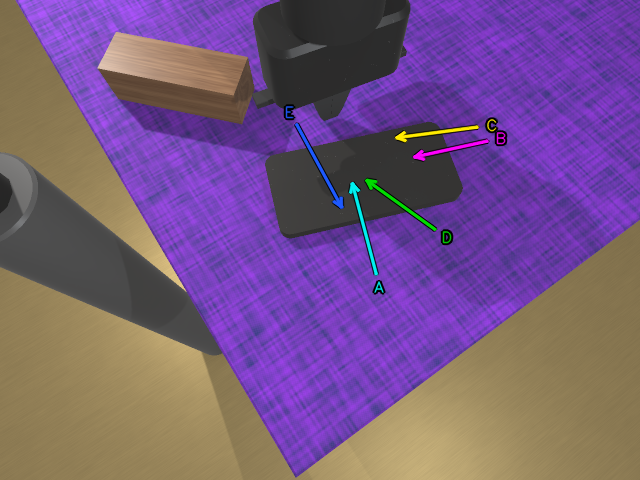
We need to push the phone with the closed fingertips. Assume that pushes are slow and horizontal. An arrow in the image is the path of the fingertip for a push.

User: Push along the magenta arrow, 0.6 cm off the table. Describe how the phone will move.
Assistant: It slides along with almost no turn.
